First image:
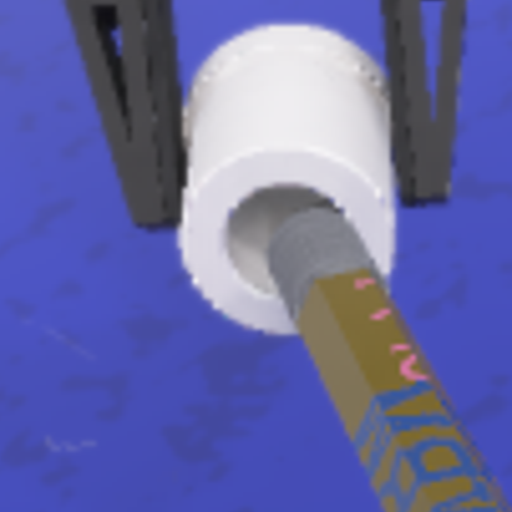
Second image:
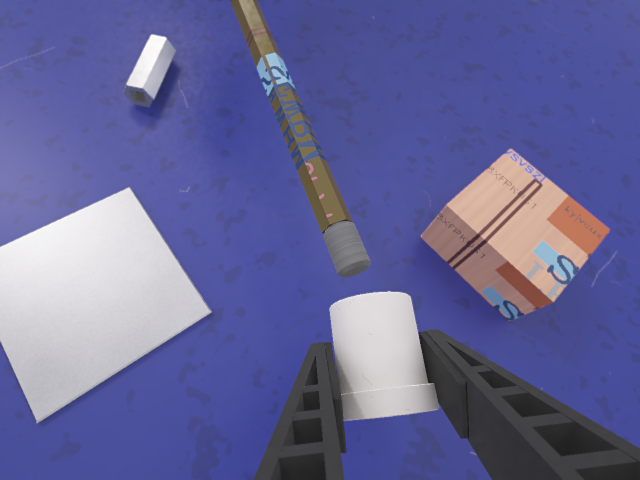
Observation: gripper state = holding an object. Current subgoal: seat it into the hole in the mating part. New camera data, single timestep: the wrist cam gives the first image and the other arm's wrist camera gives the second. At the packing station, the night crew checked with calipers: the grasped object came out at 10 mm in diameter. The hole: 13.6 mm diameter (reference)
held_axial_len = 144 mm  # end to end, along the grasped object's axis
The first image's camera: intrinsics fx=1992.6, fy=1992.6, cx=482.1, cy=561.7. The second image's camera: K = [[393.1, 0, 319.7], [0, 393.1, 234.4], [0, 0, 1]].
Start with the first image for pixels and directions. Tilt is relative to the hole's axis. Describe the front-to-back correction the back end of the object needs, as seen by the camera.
Leaning away from the camera
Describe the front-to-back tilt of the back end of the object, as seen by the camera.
Leaning toward the camera
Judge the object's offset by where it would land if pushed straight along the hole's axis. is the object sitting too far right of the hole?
yes
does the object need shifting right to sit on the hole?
no
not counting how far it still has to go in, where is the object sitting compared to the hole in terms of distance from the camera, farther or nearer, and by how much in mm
nearer, 4.1 mm
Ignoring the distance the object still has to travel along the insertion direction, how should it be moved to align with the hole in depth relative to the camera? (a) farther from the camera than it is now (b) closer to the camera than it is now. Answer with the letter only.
a
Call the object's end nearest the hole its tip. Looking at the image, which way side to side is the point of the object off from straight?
Left
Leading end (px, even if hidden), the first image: (311, 249)
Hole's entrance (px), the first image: (288, 244)
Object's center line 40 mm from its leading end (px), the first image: (414, 446)
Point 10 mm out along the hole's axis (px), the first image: (286, 289)
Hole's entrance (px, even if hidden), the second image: (369, 302)
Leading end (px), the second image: (355, 271)
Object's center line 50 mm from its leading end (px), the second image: (299, 135)
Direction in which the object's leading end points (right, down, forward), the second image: [0.34, 0.87, -0.37]
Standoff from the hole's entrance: 8.6 mm
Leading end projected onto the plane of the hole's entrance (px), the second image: (360, 300)
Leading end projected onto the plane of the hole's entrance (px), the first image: (312, 211)
